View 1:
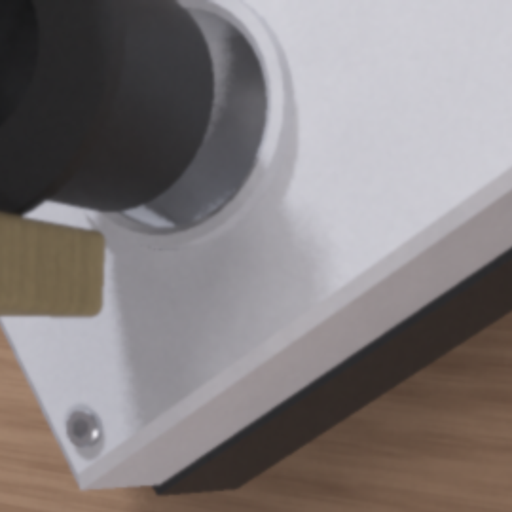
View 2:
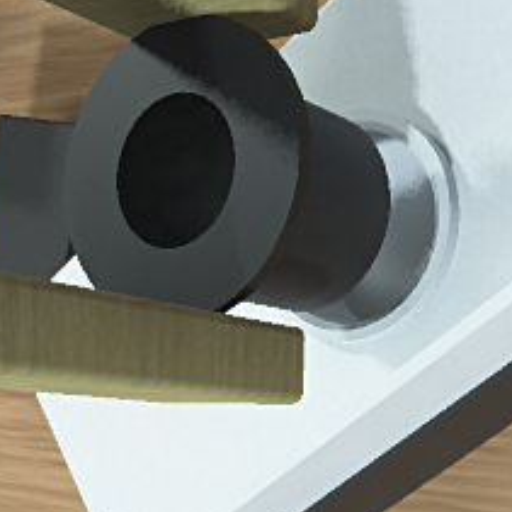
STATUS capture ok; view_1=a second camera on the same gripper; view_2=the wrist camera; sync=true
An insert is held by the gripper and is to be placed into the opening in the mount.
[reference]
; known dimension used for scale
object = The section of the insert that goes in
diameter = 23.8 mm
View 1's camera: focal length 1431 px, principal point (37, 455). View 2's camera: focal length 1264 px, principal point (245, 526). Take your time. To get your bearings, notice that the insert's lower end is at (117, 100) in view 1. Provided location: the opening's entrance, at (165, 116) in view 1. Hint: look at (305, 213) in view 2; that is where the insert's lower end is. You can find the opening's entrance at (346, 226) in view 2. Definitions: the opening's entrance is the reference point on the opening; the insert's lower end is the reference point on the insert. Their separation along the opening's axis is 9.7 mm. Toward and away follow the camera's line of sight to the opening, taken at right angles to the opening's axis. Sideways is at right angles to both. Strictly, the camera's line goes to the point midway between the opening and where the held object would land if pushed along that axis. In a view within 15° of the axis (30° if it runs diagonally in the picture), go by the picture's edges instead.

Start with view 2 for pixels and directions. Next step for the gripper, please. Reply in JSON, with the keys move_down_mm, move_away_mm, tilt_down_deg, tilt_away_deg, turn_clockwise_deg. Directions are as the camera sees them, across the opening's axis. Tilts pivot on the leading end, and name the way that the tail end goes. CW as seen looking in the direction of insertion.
{"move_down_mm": 0.0, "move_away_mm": 0.1, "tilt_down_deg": 0, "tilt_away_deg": 0, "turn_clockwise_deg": 0}
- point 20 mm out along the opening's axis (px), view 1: (62, 83)
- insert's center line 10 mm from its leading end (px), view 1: (63, 83)
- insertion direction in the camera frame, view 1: [0.59, -0.02, 0.81]
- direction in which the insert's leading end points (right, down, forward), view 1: [0.59, -0.02, 0.81]
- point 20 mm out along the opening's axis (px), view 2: (255, 197)
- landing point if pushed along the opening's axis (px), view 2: (347, 226)
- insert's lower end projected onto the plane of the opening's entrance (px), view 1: (164, 116)
